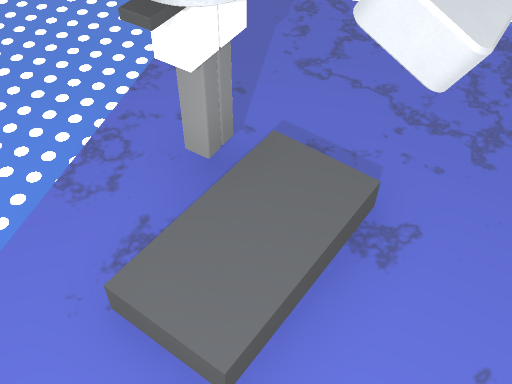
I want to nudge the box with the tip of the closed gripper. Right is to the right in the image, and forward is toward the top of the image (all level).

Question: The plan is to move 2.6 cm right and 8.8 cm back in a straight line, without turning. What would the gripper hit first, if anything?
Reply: The box
